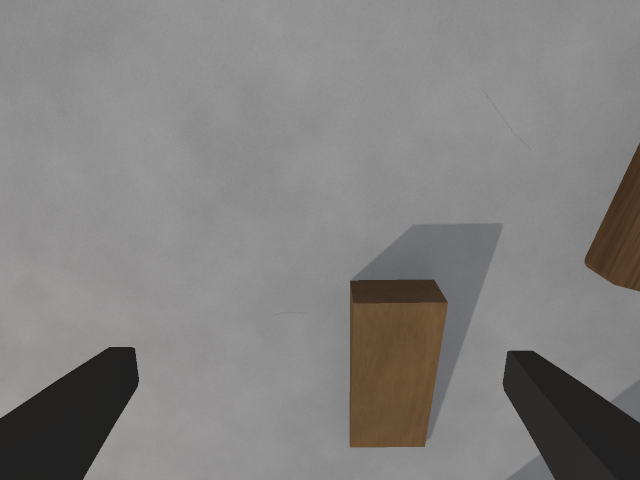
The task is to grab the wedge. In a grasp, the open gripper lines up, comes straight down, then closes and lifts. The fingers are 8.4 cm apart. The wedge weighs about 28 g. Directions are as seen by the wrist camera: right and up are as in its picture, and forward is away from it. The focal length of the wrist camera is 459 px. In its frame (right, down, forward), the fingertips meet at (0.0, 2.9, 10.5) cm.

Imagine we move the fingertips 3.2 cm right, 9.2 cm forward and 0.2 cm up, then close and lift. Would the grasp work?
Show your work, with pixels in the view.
Open fingertips: (298, 301) and (494, 303)
Their height above the table: 1.2 cm
Way in: clear.
The fingers overlap it by 1.2 cm from their tips.
Width at the pads: 3.7 cm
Once gripped, the pads press on it head-on.
Weight: about 28 g
Center of mass: (392, 354), 2.9 cm horizontally from the middle of where it's gripped
The pads can hold that.
Answer: Yes

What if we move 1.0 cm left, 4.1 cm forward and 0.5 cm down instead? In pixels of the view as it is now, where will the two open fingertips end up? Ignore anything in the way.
(156, 345) and (419, 348)

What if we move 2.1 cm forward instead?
(167, 343) and (473, 346)

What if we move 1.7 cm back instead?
(101, 388) and (540, 392)

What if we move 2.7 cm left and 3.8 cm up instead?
(20, 196) and (387, 199)

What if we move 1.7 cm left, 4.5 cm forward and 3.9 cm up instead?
(141, 208) and (398, 210)
